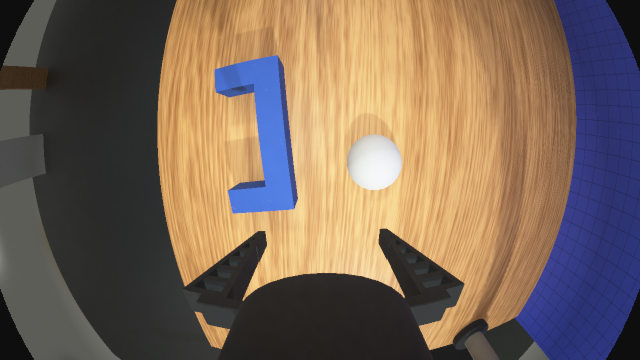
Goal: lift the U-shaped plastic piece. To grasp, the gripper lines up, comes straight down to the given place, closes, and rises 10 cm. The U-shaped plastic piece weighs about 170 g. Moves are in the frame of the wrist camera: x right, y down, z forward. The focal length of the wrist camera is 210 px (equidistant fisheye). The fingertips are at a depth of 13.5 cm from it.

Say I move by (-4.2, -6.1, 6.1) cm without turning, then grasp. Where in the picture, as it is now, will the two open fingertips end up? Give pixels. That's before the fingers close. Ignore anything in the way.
(240, 158) and (317, 155)

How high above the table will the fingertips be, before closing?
2.4 cm

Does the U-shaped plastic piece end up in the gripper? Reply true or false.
true
